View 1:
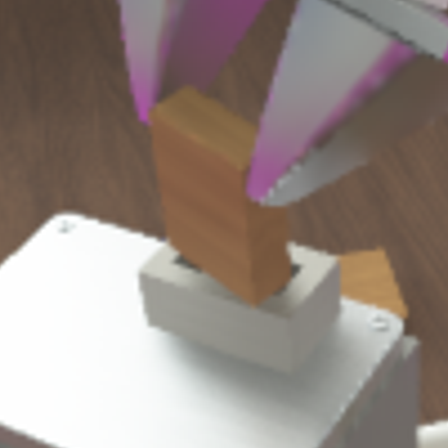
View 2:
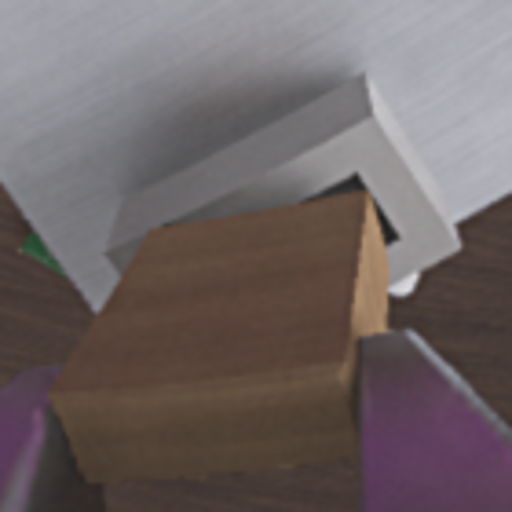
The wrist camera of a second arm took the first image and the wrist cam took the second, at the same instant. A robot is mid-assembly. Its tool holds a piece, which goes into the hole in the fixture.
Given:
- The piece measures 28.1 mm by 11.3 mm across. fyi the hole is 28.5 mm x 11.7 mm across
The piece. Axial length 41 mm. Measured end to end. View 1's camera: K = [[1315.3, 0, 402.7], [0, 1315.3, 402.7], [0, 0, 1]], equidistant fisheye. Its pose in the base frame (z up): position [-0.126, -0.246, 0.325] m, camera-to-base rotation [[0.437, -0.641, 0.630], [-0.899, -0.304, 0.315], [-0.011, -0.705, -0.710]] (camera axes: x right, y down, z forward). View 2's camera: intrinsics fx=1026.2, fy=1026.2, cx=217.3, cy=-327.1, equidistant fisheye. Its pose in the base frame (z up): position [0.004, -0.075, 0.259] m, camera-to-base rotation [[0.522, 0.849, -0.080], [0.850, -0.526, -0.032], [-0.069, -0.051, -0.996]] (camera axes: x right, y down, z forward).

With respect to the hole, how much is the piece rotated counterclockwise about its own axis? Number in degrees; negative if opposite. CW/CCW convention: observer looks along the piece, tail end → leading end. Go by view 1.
-16
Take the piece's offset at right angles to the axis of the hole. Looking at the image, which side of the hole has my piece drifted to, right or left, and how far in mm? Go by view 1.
Left, 2 mm
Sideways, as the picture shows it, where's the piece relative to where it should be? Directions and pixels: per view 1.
Too far left
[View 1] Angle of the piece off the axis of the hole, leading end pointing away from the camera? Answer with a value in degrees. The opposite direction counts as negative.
7
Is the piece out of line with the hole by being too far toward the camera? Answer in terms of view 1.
Yes
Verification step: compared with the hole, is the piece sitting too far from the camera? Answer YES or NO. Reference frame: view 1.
NO
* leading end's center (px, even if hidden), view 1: [229, 265]
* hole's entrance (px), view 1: [236, 264]
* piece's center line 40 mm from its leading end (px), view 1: [213, 127]
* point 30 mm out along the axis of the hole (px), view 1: [223, 153]
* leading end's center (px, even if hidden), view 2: [270, 247]
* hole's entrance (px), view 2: [281, 256]
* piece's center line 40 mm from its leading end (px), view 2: [207, 427]
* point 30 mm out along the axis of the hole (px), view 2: [277, 392]
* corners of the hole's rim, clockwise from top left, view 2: [163, 268], [356, 171], [401, 238], [210, 331]
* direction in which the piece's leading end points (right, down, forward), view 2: [0.19, 0.09, 0.98]
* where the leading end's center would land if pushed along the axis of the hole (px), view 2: [270, 240]
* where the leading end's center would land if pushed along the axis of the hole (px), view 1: [230, 271]
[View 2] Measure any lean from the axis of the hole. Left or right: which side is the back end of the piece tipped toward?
Left
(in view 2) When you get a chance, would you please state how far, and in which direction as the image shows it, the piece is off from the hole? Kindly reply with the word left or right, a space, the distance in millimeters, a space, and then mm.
left 2 mm
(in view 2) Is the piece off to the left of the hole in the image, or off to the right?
It's off to the left.
